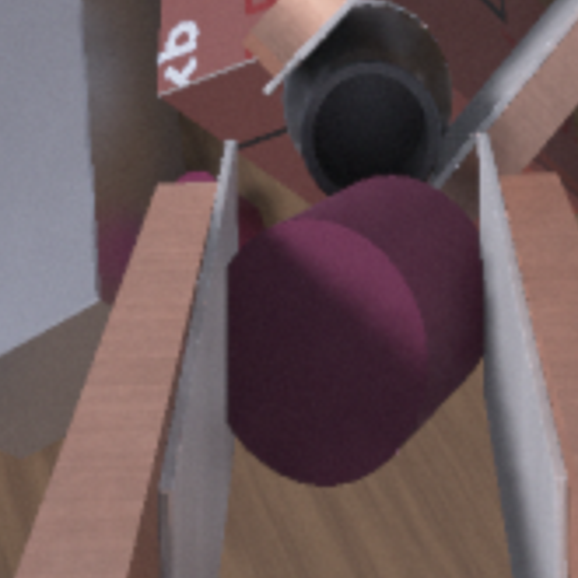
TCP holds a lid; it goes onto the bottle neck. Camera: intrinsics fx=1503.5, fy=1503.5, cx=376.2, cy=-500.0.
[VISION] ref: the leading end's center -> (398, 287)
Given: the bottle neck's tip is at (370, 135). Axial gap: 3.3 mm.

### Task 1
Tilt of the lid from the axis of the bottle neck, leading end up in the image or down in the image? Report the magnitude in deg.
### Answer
up, 1 degree
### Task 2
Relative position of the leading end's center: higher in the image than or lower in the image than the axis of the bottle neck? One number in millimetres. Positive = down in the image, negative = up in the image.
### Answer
10.1
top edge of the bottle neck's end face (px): (370, 59)
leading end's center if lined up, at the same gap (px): (371, 141)
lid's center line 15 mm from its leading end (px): (323, 342)
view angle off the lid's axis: 23 degrees
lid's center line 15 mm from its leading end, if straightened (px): (404, 341)
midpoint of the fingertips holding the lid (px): (359, 266)
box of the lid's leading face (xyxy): [302, 175, 498, 402]
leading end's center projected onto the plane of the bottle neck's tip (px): (396, 277)
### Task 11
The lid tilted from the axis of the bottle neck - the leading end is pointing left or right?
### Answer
right
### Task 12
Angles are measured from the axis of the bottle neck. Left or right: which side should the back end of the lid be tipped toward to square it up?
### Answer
Right
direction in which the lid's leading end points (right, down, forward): [0.34, 0.24, 0.91]
